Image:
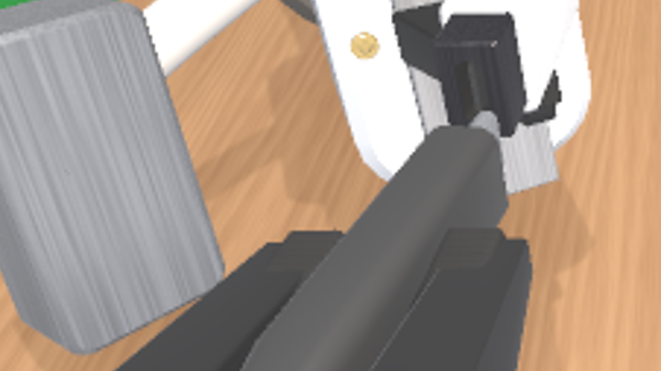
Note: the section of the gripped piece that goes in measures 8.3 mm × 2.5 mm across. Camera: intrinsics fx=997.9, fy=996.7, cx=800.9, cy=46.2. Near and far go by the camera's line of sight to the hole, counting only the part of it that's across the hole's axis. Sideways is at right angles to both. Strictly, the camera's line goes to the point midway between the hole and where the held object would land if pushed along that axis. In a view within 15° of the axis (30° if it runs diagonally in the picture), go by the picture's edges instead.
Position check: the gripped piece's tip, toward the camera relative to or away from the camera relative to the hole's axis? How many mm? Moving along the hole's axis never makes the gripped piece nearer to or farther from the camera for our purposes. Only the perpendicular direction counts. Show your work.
Leading end at [491, 139], hole at [473, 92]
Gap along the axis ≈ 3.3 mm
Pushed straight in, it lands at [498, 124]
Its miss has a component of 19.6 px away from the camera
Scale that way ≈ 6.66 px/mm
Offset = 19.6 / 6.66 = 2.9 mm
Answer: away, 2.9 mm

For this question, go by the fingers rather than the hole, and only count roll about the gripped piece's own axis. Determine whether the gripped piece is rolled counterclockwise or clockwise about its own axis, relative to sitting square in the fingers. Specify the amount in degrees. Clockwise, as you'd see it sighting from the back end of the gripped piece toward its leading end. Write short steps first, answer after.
Across its leading end, its midline runs from [481, 139] to [501, 139]
Square in the fingers, that would run from [481, 139] to [501, 139]
So it's rolled about 0°
Answer: 0°

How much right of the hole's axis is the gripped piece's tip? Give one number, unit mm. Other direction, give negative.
+4.4

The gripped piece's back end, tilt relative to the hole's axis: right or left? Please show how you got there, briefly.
Leading end at [491, 139]
30 mm back along its center line: [378, 299]
If it were straight, that would be at [410, 316]
The difference has a component of 36.4 px left
At about 10.91 px/mm, that's 36.4 / 10.91 = 3.3 mm
Its back end leans asin(3.3 / 30) = 6° that way, so its leading end points right
Answer: left

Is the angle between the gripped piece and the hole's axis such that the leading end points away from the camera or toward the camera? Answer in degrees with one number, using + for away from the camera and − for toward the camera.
+1

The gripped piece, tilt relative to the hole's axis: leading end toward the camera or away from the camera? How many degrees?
away, 1°

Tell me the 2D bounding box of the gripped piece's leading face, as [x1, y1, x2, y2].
[478, 109, 504, 168]

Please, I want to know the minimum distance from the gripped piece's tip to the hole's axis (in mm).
5.3 mm

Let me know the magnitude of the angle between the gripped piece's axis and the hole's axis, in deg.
6°
